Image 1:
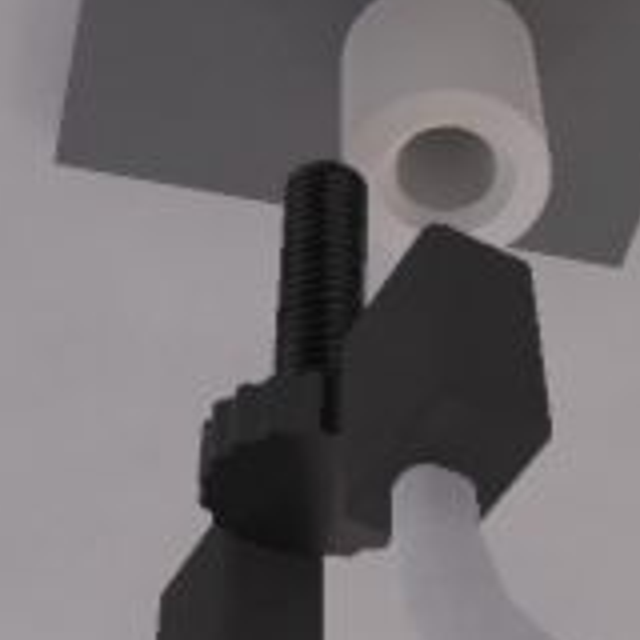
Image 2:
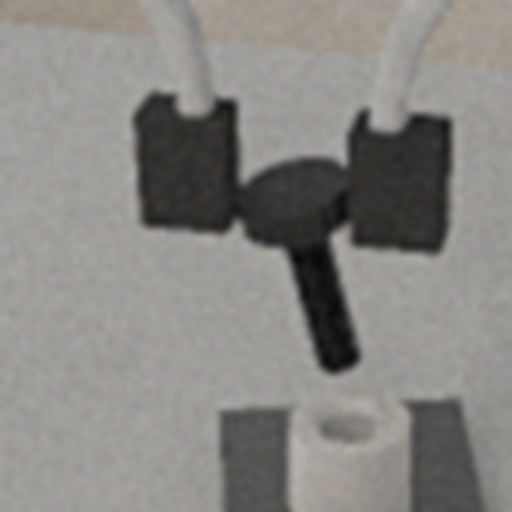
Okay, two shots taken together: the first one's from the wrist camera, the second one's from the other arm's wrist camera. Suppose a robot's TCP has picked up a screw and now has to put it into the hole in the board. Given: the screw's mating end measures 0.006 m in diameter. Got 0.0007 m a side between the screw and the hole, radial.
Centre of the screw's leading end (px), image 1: [326, 186]
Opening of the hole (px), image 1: [446, 178]
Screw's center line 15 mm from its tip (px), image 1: [319, 356]
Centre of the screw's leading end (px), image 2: [340, 362]
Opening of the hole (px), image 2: [350, 420]
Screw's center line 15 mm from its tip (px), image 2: [313, 263]
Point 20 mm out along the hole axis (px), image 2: [349, 279]
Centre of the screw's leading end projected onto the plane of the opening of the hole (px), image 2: [340, 382]
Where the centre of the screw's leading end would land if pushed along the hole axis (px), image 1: [327, 162]

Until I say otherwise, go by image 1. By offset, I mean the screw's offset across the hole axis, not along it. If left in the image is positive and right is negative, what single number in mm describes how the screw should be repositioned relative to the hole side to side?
-8.5 mm

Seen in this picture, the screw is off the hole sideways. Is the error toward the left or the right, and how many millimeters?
Toward the left, 8.5 mm

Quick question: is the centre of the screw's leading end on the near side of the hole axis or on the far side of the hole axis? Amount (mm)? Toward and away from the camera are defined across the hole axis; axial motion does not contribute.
1.7 mm to the near side

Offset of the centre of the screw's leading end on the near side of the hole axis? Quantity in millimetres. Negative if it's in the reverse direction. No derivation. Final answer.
+1.7

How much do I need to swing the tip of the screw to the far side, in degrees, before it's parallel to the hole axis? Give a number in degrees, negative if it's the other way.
+12

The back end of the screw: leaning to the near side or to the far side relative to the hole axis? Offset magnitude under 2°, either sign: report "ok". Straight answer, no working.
Far side

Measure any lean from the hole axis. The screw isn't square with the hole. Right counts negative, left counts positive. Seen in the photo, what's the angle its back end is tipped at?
2°

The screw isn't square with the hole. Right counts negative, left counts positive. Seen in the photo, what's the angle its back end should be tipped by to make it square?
-2°

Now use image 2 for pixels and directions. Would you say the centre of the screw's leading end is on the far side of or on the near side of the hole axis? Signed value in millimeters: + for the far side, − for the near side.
+8.6

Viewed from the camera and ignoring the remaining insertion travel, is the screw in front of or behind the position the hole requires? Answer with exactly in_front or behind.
behind
